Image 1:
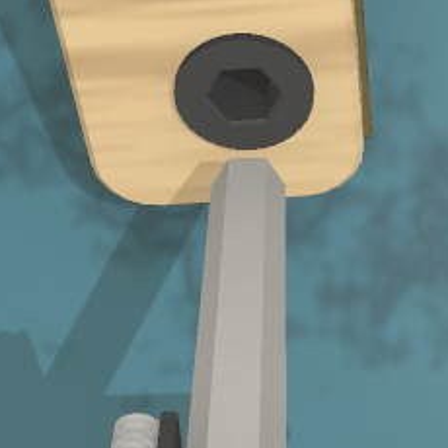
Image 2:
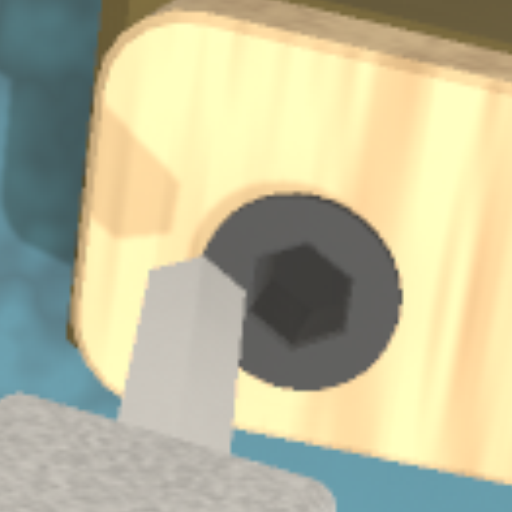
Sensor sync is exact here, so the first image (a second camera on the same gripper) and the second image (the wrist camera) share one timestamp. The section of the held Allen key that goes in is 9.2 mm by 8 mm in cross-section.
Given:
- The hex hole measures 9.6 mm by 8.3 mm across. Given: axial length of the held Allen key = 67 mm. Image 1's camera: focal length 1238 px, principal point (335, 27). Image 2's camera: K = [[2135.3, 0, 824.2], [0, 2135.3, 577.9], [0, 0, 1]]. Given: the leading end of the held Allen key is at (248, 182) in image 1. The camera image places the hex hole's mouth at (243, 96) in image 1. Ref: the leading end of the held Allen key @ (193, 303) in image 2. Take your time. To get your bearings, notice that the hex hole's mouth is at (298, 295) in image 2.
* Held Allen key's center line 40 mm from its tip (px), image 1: (238, 403)
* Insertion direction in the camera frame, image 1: [-0.01, -0.57, 0.82]
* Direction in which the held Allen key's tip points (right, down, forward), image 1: [-0.04, -0.42, 0.91]
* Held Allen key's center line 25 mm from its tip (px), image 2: (174, 419)
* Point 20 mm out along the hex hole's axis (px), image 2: (253, 363)
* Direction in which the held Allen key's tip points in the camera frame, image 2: [-0.20, -0.46, 0.86]
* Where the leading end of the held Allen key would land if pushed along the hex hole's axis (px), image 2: (213, 278)
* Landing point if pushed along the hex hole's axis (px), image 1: (251, 141)

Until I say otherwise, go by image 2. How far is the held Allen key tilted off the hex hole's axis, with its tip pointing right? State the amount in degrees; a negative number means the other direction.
-9

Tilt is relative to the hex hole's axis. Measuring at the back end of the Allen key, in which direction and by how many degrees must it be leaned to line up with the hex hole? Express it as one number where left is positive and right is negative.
+9°

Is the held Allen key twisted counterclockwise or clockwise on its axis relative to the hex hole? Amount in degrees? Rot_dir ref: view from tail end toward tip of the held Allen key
Clockwise, 5 degrees

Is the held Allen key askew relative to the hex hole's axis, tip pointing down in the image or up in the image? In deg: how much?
Up, 5 degrees

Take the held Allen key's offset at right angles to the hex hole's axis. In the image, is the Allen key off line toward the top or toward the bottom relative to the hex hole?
Toward the top

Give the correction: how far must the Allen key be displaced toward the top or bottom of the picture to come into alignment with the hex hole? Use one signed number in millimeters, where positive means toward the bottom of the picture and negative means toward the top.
+1.7 mm
